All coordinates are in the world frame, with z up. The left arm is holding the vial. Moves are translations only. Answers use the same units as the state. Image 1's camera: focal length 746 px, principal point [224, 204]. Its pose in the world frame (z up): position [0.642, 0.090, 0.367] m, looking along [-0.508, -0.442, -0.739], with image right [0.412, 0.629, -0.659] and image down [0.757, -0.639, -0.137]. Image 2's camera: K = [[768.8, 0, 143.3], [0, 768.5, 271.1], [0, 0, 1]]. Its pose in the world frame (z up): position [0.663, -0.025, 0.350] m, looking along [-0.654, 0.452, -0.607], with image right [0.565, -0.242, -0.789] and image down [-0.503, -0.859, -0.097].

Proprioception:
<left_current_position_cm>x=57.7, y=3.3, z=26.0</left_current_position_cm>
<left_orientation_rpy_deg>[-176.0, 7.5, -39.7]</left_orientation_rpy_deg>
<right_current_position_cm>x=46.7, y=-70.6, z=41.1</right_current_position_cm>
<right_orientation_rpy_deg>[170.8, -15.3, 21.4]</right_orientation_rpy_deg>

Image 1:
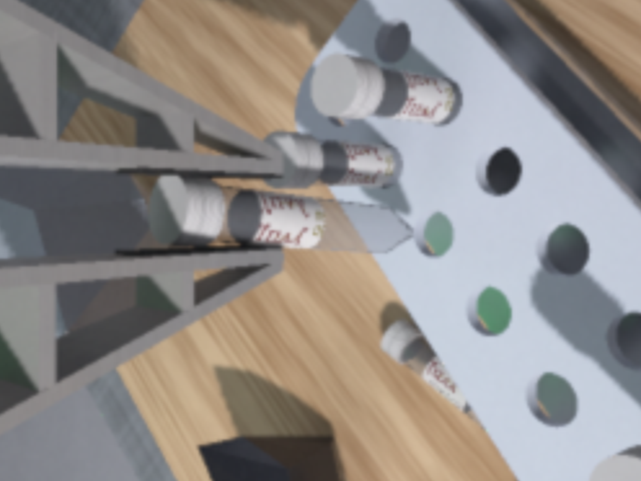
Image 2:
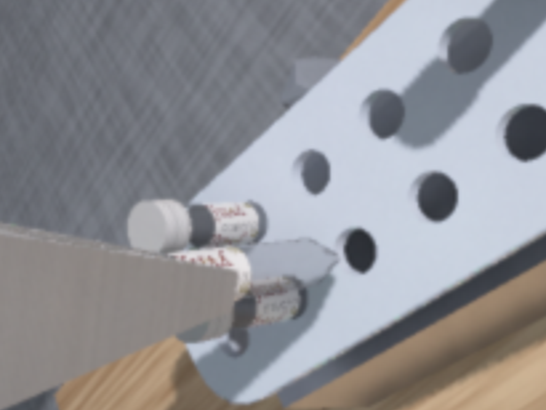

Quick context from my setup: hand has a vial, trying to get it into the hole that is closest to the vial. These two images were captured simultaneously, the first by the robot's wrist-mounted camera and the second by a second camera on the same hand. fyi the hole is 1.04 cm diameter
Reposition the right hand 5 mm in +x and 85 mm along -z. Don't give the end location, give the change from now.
x=0.5, y=0.0, z=-8.5
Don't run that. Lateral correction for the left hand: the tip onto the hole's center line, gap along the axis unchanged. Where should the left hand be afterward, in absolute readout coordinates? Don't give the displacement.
x=57.8, y=3.4, z=26.0
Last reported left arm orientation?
[-176.0, 7.5, -39.7]
